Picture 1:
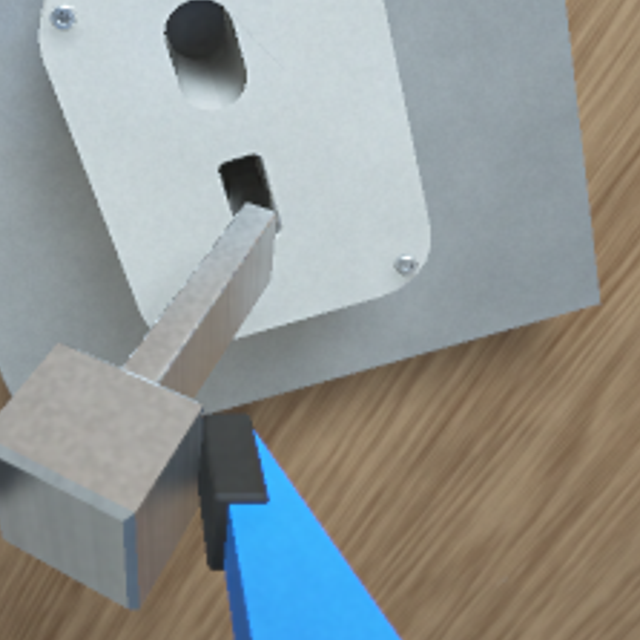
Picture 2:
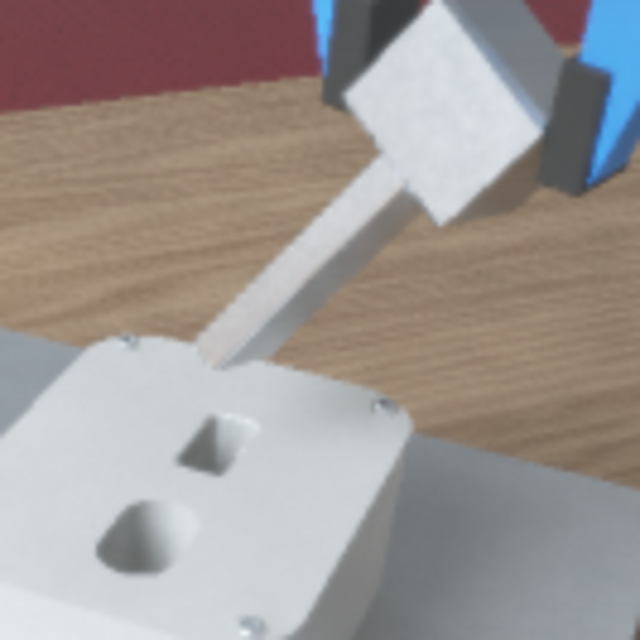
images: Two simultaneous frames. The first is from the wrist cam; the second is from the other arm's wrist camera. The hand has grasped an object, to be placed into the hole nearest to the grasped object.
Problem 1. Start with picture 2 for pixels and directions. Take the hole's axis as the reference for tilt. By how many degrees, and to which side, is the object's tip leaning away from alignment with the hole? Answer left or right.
33 degrees, left

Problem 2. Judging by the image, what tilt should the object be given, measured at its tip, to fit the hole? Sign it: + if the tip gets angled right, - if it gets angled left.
33°

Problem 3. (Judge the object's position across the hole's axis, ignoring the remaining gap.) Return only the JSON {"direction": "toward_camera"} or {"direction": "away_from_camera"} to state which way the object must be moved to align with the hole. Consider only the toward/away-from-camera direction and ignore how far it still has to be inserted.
{"direction": "away_from_camera"}

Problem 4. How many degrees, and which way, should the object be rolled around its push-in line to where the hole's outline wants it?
20° counterclockwise.

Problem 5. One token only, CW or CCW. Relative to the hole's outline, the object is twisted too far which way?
CW

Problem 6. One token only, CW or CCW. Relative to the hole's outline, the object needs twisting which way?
CCW

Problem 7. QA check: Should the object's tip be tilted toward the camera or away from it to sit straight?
The tip should be tilted 10° toward the camera.

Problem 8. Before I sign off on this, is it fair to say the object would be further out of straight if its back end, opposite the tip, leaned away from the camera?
No

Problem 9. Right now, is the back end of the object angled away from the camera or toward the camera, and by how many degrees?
Toward the camera, 10 degrees
